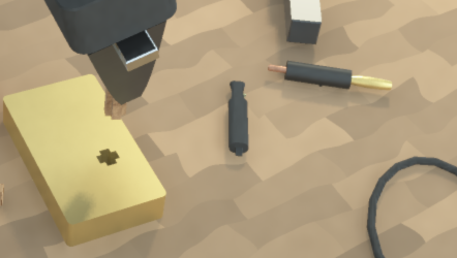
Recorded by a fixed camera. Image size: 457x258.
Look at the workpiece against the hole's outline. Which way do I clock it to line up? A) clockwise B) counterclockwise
B
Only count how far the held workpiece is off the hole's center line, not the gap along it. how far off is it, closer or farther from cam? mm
farther, 8 mm
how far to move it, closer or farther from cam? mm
closer, 8 mm
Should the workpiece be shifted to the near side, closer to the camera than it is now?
Yes
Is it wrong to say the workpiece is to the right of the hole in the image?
No
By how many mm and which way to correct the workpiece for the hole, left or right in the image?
1 mm left
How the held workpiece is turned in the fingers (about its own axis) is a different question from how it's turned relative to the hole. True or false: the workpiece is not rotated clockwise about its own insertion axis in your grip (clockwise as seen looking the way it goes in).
False
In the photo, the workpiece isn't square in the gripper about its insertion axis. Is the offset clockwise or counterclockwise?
Clockwise
